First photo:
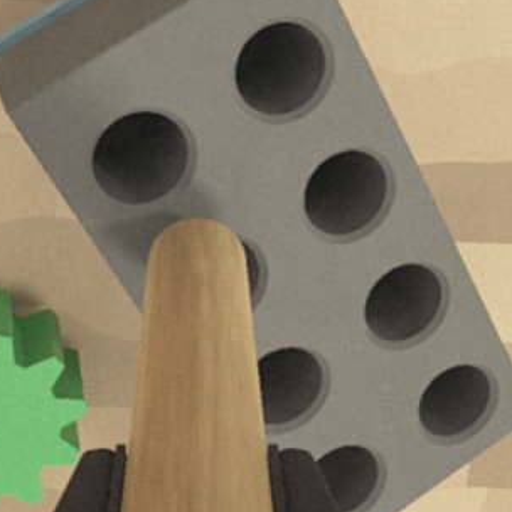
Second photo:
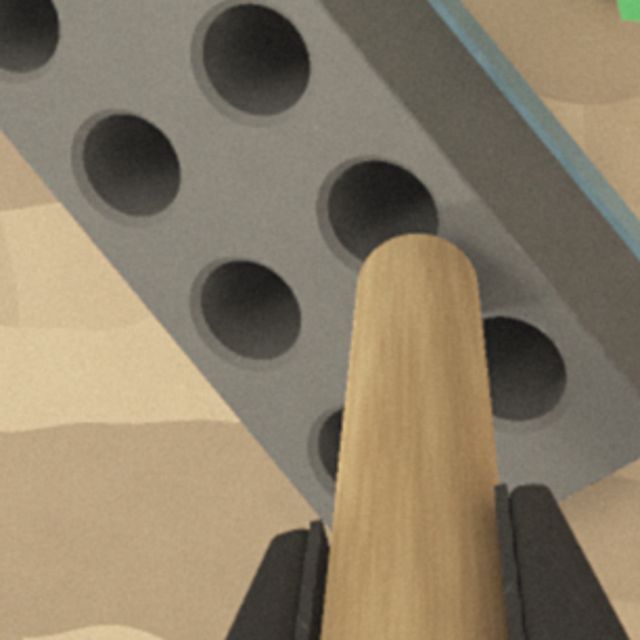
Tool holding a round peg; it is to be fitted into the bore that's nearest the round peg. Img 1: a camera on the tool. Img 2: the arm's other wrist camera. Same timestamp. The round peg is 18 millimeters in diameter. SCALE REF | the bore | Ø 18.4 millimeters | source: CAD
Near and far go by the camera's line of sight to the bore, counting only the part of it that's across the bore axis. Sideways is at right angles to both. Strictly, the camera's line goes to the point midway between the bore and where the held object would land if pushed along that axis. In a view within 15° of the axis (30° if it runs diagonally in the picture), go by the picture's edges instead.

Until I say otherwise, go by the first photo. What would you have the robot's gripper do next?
Swing the round peg's back end 14.0° to the right and 10.5° further from the camera, pivoting on its tip. Move the round peg 1.0 mm to the right and 10.7 mm further from the camera. Then slide it straight in.
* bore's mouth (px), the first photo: (218, 282)
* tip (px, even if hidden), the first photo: (197, 260)
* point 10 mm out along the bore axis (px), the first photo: (235, 308)
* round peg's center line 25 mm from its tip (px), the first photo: (197, 330)
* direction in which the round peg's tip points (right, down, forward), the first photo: [0.00, -0.24, 0.97]
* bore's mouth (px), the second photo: (379, 219)
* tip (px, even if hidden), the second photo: (417, 286)
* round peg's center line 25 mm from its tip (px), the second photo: (417, 375)
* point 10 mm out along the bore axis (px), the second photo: (357, 247)
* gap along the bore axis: 5.8 mm
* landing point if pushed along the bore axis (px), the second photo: (428, 268)
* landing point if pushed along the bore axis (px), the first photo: (187, 246)
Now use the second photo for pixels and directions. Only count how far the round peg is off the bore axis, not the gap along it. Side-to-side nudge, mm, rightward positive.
-10.6 mm
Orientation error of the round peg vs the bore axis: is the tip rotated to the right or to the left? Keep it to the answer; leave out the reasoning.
left
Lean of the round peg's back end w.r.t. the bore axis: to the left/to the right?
right
